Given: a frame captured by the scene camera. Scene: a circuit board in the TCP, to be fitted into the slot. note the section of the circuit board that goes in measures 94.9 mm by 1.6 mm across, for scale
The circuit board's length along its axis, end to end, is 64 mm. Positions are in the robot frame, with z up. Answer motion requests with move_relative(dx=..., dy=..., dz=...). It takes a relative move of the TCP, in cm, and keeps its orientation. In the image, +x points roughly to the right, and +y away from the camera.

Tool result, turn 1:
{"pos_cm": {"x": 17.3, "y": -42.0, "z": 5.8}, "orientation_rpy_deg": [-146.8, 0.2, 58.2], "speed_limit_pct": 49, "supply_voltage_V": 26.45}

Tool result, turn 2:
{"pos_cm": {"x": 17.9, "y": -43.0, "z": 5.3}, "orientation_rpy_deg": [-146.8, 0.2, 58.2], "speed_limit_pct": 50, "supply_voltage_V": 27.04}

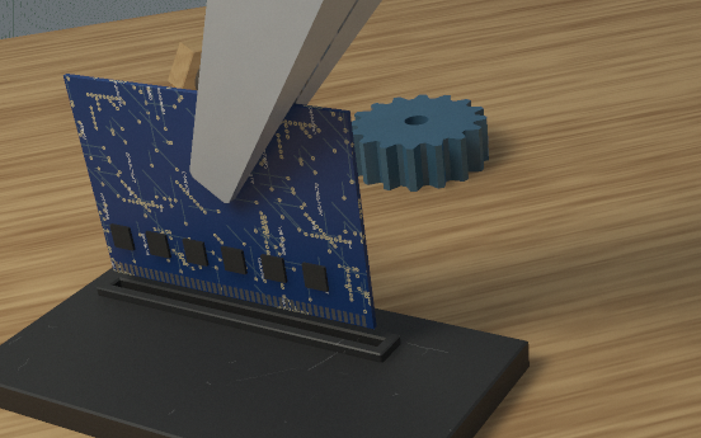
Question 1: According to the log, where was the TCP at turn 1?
{"x": 17.3, "y": -42.0, "z": 5.8}
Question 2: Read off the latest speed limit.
50%
